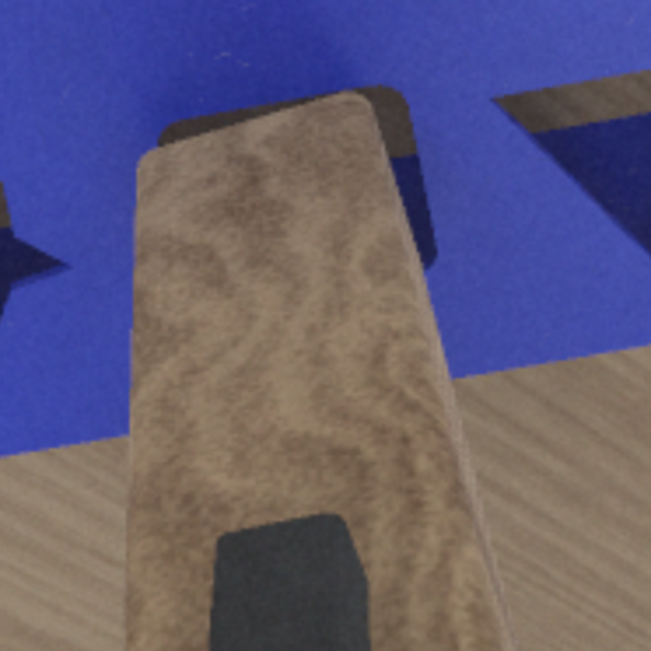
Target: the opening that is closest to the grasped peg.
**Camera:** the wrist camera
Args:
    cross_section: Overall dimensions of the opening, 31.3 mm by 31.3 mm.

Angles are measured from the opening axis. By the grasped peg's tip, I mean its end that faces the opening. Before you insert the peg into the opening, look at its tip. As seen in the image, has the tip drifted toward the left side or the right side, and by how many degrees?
The left side, 2.4 degrees
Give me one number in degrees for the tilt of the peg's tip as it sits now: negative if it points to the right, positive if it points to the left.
+2.4°
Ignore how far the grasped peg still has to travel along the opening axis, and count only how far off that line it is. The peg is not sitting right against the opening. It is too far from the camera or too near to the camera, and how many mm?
Too near to the camera, by 1.5 mm.
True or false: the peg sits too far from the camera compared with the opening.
False
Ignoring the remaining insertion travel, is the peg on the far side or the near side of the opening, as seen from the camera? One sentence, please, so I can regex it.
It is on the near side.
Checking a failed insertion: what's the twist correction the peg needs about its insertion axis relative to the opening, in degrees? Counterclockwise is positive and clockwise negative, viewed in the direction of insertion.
-5.0°
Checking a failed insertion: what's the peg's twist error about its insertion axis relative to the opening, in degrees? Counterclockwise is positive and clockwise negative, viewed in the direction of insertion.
5.0°
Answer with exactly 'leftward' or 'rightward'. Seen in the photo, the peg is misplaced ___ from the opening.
leftward
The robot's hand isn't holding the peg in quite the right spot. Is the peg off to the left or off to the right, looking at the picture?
It's off to the left.
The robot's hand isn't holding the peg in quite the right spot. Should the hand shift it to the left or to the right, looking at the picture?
It should shift it to the right.
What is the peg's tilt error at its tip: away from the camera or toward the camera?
The tip is off by 9.3° away from the camera.
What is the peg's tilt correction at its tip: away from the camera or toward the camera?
The tip needs 9.3° toward the camera.
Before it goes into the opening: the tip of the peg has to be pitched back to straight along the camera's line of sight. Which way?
Toward the lens
